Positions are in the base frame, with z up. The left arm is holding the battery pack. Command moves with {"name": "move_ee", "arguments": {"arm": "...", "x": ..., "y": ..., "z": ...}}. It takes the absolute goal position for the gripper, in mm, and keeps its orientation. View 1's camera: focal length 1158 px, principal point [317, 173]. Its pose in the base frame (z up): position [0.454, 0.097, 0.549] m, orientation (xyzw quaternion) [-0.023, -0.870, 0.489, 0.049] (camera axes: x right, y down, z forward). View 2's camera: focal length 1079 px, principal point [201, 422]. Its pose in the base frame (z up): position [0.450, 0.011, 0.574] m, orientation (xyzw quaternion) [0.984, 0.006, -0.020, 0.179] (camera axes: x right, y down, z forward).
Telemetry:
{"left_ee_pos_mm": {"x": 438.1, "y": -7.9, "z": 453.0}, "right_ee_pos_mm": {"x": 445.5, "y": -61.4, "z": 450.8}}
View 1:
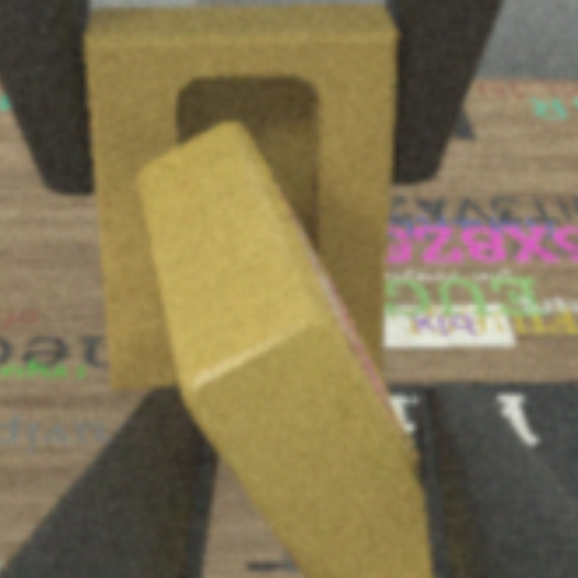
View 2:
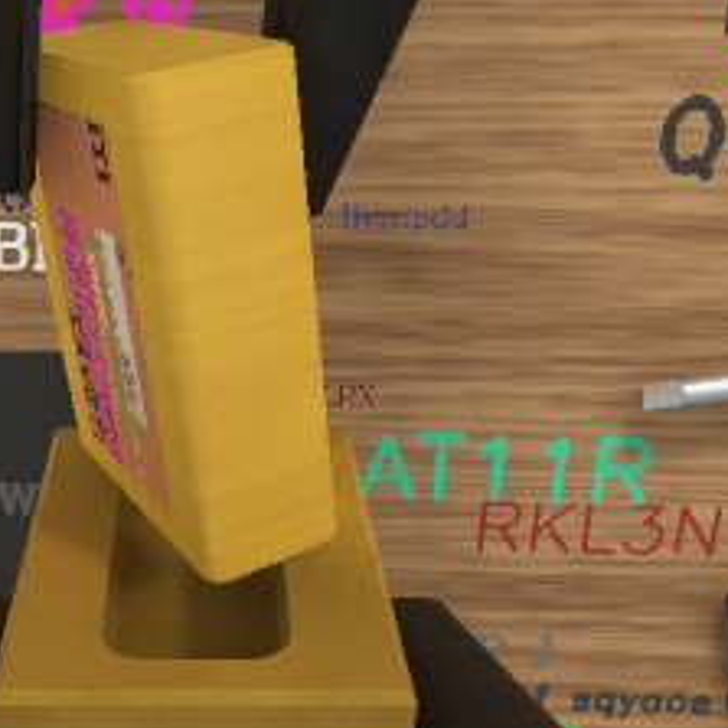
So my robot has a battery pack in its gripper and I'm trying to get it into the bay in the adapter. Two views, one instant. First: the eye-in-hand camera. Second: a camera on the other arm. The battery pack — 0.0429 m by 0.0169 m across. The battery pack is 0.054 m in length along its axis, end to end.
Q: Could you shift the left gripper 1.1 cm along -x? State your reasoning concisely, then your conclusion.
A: Now at {"x": 438.1, "y": -7.9, "z": 453.0}
Move by {"x": -11.0, "y": 0.0, "z": 0.0}
x: 438.1 - 11.0 = 427.1
y: -7.9 + 0.0 = -7.9
z: 453.0 + 0.0 = 453.0
So: {"name": "move_ee", "arguments": {"arm": "left", "x": 427.1, "y": -7.9, "z": 453.0}}
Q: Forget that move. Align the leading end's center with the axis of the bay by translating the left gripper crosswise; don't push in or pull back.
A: {"name": "move_ee", "arguments": {"arm": "left", "x": 438.2, "y": -8.2, "z": 455.8}}
